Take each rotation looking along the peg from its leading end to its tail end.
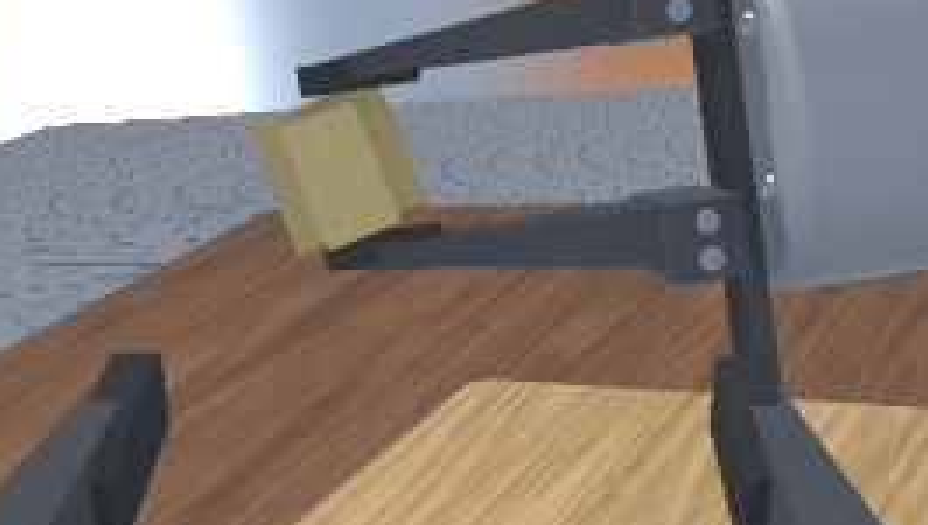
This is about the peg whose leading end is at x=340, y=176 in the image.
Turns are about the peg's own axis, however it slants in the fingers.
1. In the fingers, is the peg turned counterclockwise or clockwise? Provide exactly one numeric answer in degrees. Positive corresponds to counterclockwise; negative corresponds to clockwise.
14

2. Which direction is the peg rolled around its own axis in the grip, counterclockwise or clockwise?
counterclockwise
